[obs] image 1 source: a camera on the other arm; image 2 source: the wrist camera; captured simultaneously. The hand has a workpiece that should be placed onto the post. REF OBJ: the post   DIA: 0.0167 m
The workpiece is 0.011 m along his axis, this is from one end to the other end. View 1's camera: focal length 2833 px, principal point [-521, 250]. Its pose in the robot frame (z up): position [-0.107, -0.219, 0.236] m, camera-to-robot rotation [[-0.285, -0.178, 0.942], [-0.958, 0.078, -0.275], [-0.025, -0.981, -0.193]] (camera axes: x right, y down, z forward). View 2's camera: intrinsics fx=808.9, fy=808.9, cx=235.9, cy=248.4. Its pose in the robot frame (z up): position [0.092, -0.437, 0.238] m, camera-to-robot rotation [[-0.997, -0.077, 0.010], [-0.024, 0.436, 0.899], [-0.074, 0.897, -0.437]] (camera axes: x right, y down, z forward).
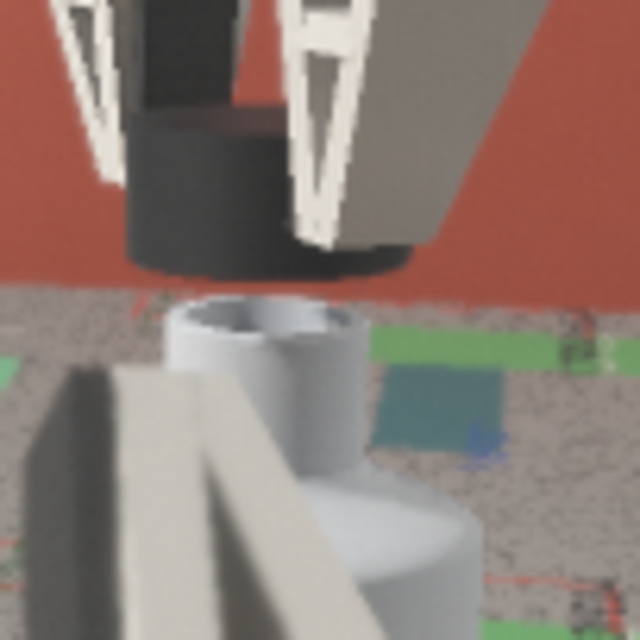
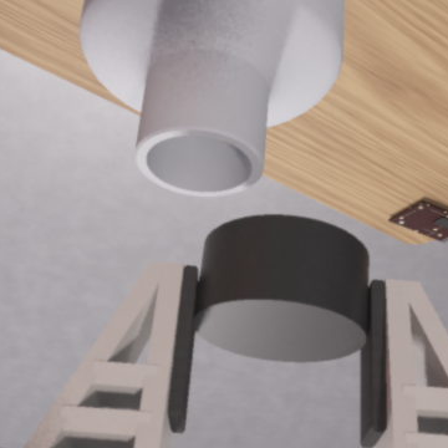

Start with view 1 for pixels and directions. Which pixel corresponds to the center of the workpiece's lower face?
[267, 260]

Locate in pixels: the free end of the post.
[266, 316]

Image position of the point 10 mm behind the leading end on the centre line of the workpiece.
[268, 135]

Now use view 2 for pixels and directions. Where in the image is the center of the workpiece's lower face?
[286, 253]

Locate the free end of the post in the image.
[199, 165]

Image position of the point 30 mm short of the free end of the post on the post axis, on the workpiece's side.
[173, 393]

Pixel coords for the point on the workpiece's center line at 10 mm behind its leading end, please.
[279, 323]

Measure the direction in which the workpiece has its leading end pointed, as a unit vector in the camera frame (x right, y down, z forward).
[0.11, -0.89, 0.44]

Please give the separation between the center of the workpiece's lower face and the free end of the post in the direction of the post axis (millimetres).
7.7 mm

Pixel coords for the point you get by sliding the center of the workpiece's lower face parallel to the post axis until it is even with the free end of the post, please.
[288, 202]

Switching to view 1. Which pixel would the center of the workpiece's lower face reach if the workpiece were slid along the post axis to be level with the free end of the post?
[264, 354]

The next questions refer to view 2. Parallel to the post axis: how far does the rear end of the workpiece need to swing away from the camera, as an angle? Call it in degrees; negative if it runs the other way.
0

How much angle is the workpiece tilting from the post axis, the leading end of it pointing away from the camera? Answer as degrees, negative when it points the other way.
0

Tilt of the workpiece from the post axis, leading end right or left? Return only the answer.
Right

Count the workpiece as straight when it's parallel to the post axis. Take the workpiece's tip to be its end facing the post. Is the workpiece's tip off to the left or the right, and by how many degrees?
The right, 2°

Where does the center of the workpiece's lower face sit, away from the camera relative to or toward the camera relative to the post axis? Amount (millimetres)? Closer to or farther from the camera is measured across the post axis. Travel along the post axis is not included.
Away, 7.7 mm

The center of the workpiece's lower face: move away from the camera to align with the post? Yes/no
No

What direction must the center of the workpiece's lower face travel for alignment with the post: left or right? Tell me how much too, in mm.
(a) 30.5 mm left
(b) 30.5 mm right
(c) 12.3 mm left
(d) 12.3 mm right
c
